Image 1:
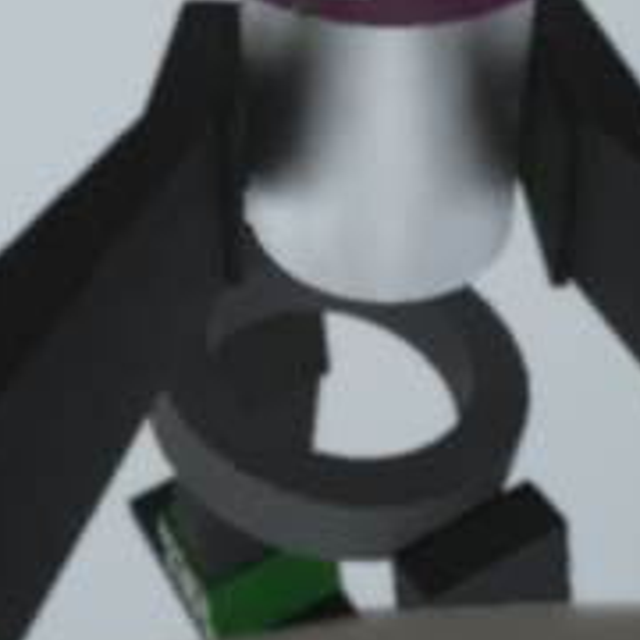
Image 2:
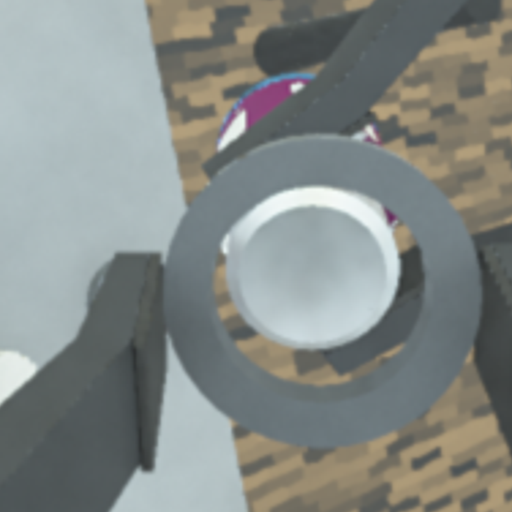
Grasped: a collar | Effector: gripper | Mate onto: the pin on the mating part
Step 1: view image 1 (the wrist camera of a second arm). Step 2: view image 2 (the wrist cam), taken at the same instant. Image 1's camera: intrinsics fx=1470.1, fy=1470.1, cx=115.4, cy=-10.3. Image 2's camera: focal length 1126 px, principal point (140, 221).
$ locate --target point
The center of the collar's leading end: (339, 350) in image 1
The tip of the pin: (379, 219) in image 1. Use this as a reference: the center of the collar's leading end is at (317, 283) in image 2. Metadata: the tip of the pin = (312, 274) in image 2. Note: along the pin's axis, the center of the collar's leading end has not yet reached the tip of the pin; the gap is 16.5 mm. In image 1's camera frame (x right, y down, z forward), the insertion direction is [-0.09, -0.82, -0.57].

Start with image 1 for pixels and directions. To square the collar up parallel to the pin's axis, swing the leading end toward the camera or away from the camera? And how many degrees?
toward, 4°
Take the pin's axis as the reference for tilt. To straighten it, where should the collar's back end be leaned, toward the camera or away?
It should be leaned away from the camera.
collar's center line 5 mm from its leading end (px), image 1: (332, 383)
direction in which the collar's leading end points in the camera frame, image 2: [0.14, -0.14, 0.98]
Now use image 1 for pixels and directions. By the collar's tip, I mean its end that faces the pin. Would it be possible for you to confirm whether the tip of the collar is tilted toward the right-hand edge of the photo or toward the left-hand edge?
It is tilted toward the right-hand edge.
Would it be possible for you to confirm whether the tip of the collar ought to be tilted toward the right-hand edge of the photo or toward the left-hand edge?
It ought to be tilted toward the left-hand edge.
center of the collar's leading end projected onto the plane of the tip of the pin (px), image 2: (312, 244)
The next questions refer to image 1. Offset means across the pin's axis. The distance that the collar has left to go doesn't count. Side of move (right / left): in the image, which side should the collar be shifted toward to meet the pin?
Right
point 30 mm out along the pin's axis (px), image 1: (375, 415)
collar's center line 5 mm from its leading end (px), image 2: (318, 291)
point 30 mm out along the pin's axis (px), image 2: (322, 358)
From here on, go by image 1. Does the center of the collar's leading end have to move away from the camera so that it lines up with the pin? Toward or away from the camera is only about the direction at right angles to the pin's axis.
yes
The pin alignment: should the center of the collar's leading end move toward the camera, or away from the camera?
away
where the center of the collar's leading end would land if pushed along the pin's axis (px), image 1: (339, 237)
